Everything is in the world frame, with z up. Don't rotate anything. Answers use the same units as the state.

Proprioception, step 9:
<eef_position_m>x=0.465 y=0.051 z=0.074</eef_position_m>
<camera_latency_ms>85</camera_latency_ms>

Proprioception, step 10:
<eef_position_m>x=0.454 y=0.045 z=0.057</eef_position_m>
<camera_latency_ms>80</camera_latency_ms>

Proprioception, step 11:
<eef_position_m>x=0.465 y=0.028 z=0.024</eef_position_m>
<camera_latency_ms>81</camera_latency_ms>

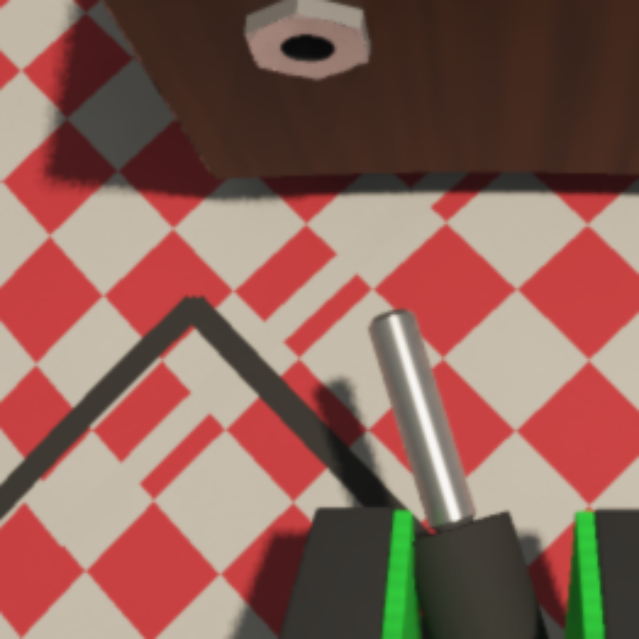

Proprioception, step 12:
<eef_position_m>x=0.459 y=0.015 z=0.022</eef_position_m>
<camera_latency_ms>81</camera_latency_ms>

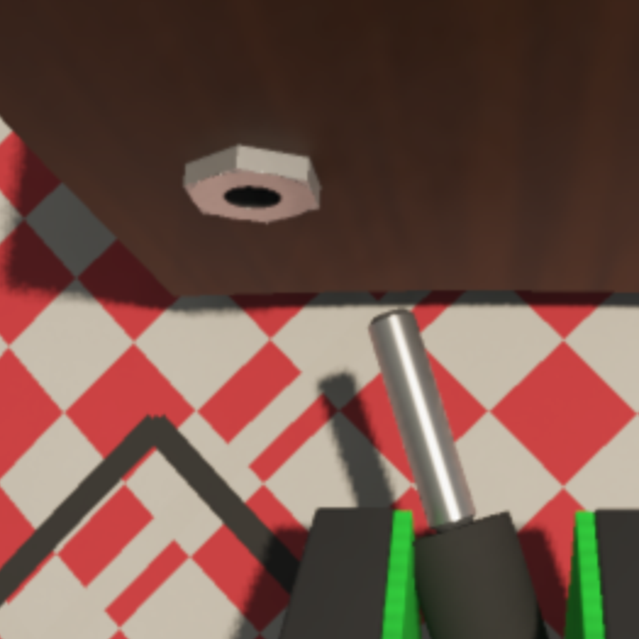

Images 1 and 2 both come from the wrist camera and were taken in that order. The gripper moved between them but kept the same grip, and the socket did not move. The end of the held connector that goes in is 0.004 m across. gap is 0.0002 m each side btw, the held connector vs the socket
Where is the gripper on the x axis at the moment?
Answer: 0.459
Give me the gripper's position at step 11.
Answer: x=0.465 y=0.028 z=0.024
